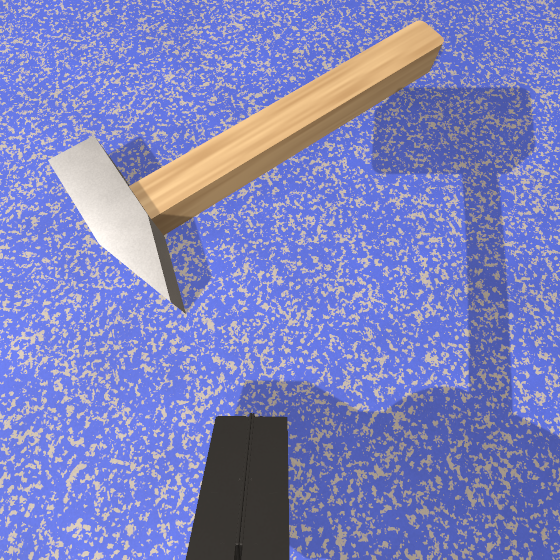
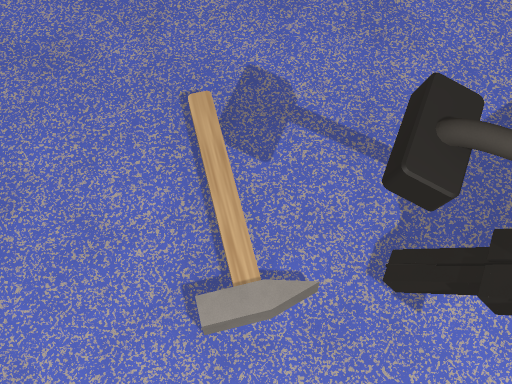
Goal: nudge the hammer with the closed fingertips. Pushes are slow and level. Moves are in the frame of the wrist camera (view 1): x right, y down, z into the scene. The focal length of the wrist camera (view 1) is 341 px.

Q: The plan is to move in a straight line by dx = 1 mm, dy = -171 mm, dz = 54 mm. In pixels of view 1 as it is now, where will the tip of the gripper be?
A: (262, 60)

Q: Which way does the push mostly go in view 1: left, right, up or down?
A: up

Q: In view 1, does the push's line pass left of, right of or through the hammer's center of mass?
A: Right of it

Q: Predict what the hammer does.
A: It slides, and turns counterclockwise by about 35° (seen from above).
